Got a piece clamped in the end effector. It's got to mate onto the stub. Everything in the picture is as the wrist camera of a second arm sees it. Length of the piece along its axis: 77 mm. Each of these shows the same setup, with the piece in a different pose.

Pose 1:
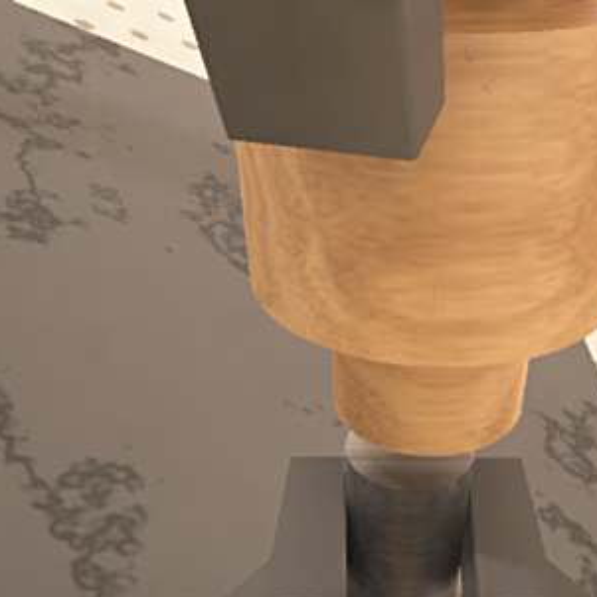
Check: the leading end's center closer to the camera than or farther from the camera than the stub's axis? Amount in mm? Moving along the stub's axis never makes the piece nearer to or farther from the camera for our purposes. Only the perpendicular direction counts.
Farther, 1.7 mm

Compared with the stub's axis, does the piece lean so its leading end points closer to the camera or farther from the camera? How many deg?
Closer, 2°

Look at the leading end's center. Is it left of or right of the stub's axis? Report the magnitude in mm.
Right, 1.9 mm

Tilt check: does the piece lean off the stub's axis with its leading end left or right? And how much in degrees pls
Right, 1°
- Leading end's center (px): [427, 400]
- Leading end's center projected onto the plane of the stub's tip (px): [424, 439]

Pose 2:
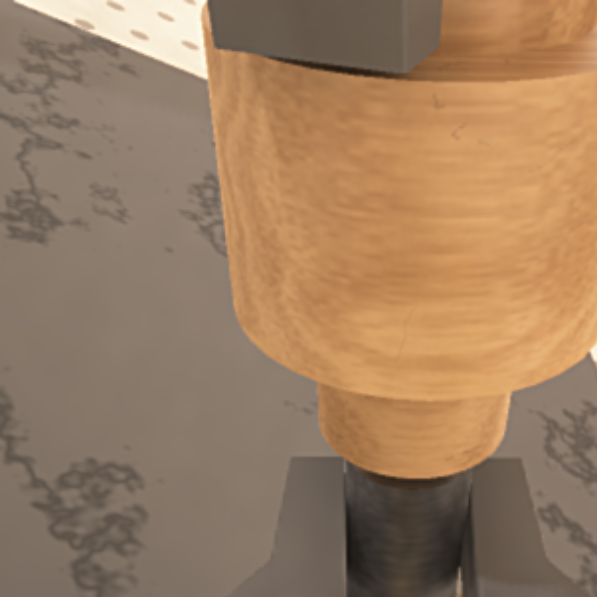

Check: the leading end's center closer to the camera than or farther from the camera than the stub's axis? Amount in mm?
0.0 mm

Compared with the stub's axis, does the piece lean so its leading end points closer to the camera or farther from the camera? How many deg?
0°

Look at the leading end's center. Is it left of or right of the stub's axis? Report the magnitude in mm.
0.0 mm

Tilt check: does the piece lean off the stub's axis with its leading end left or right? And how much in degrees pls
0°
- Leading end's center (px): [411, 418]
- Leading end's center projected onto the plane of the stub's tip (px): [410, 446]

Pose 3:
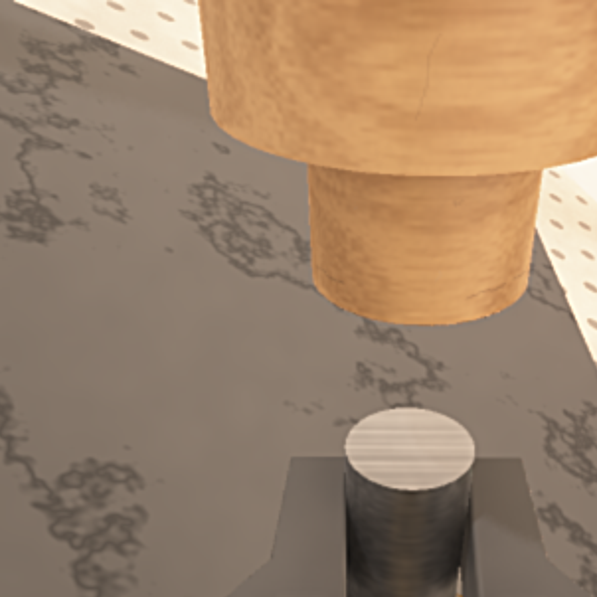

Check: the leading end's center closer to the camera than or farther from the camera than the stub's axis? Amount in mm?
Farther, 0.1 mm

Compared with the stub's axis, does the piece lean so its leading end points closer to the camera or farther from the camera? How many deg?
Closer, 2°

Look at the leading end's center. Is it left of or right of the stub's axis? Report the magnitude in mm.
Left, 0.1 mm

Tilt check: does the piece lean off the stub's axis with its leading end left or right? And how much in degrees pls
Right, 1°
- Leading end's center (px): [419, 274]
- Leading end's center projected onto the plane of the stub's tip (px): [409, 446]

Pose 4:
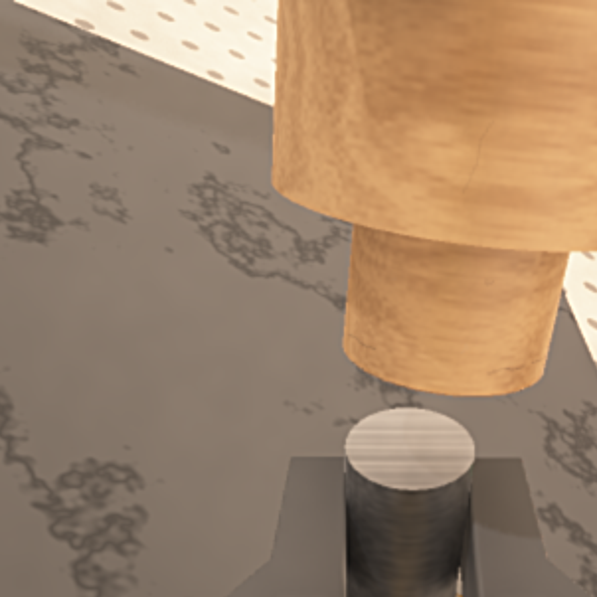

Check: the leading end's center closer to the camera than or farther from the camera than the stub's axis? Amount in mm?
Closer, 0.8 mm

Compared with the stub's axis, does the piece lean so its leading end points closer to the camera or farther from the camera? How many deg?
Closer, 12°

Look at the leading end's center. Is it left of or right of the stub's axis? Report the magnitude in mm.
Right, 3.5 mm

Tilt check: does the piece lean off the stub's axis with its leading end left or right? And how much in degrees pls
Left, 4°
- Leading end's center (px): [442, 355]
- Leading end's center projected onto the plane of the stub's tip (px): [434, 451]

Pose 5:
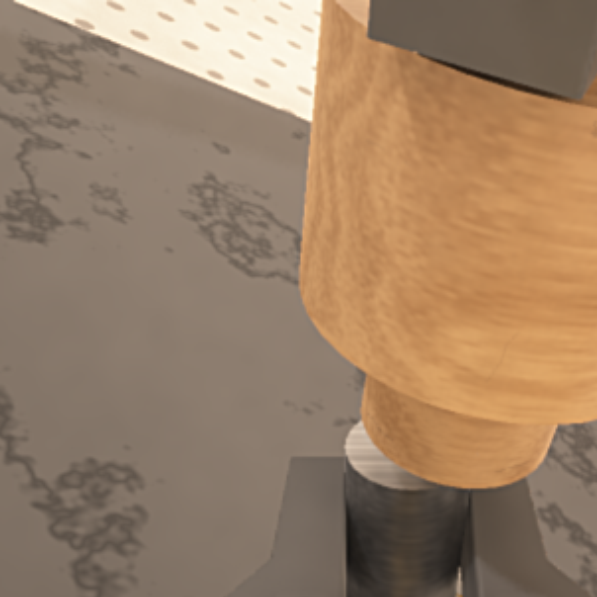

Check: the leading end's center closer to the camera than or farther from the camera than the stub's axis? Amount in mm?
Closer, 1.8 mm

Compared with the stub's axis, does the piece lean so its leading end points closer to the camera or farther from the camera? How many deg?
Farther, 3°

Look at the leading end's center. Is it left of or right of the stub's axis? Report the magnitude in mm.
Right, 5.8 mm

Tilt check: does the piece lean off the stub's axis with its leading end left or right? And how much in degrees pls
Left, 7°
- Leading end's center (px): [454, 422]
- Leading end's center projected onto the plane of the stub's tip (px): [451, 458]

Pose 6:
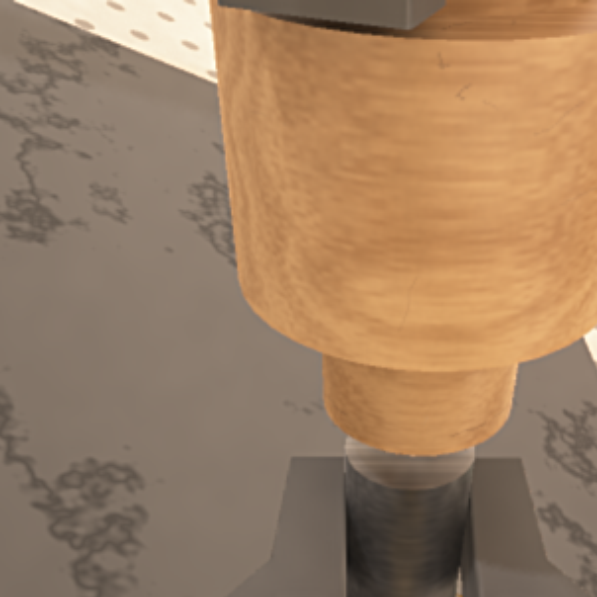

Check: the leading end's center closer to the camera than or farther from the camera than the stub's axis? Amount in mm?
Farther, 1.6 mm

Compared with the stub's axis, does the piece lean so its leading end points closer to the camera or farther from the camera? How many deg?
0°

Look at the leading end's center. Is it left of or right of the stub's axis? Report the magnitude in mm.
Right, 0.5 mm

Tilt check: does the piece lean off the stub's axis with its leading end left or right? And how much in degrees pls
0°
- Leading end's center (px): [416, 397]
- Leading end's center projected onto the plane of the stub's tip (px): [414, 439]

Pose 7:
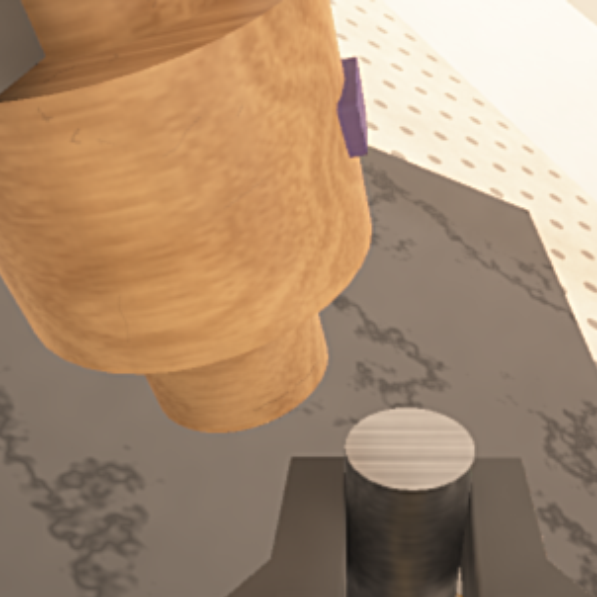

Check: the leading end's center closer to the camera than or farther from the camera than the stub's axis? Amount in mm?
Farther, 11.1 mm

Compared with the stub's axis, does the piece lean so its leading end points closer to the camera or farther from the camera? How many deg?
Farther, 6°

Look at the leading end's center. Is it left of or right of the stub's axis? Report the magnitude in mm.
Left, 23.4 mm

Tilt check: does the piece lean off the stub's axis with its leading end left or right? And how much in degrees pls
Right, 11°
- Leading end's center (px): [242, 371]
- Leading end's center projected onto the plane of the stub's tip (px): [245, 403]
